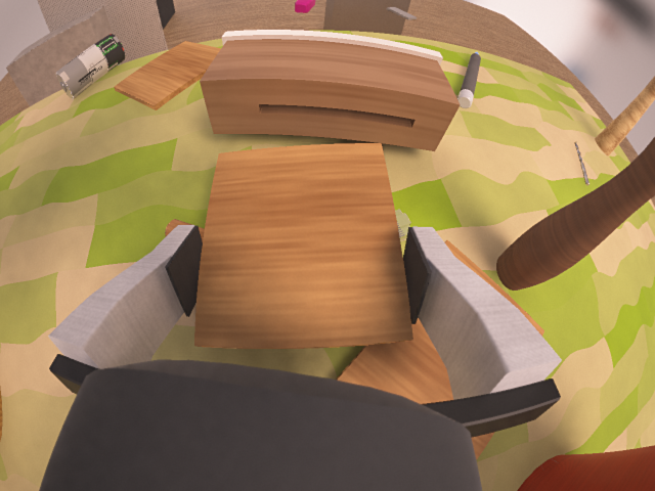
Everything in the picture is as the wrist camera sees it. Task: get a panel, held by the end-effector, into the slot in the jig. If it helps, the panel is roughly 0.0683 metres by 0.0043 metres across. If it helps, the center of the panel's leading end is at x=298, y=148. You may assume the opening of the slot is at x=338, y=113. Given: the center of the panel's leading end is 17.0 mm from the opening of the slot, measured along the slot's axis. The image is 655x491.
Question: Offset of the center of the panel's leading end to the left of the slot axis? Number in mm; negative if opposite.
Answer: 15.7

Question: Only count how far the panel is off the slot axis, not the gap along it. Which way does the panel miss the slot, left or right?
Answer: left
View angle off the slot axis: 38°
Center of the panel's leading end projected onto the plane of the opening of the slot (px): x=302, y=122
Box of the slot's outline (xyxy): [258, 104, 415, 127]

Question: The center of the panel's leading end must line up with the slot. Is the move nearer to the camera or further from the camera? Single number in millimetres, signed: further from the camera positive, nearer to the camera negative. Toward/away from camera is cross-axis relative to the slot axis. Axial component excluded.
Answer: -7.0

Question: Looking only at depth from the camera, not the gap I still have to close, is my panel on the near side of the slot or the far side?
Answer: It's on the far side.

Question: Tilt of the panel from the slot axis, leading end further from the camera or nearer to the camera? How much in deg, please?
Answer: Nearer, 1°

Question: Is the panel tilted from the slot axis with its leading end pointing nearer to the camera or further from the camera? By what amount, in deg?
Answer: Nearer, 1°

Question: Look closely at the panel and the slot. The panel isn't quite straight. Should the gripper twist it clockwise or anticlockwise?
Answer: clockwise

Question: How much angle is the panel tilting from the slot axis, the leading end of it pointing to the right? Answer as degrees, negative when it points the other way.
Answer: -4

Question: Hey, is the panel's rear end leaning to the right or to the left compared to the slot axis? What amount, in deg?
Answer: Right, 4°
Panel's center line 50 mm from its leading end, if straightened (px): x=286, y=262
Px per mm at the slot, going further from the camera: 1.7
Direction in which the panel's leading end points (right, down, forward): [-0.05, -0.92, 0.39]
